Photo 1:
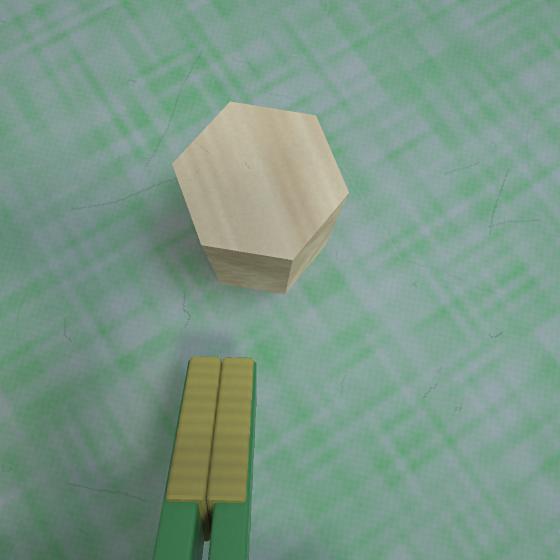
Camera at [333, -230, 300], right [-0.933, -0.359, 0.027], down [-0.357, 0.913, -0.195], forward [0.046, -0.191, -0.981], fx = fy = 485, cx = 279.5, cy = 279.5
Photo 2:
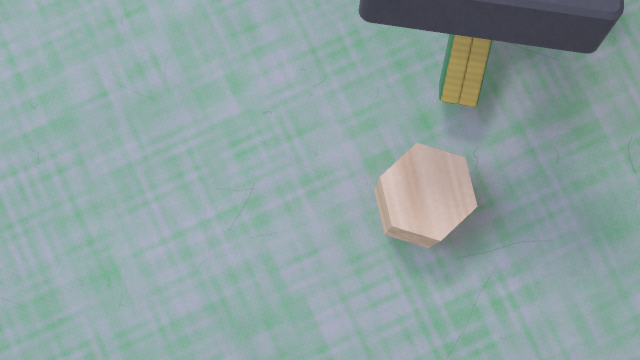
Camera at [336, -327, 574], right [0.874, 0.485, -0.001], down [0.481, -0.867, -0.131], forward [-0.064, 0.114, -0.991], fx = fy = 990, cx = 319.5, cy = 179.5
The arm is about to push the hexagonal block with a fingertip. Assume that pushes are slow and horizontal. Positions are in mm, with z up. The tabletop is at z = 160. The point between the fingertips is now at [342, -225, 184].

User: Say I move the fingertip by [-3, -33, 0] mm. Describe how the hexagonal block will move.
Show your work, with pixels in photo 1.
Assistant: The push goes from [223, 383] to [286, 260].
In photo 1, it goes mostly up.
The center of mass is at [261, 211].
The push's line passes right of the center of mass.
Pushing up, right of the center of mass, turns it counterclockwise.
Answer: It slides, and turns counterclockwise by about 15° (seen from above).

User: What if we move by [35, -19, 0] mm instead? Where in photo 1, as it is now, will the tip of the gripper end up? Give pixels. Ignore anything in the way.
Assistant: [120, 257]

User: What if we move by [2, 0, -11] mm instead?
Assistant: [221, 380]

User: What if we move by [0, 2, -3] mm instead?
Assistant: [222, 390]

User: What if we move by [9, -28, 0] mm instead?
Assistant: [233, 260]

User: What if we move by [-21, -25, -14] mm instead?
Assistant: [334, 322]

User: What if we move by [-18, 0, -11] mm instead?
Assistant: [292, 408]
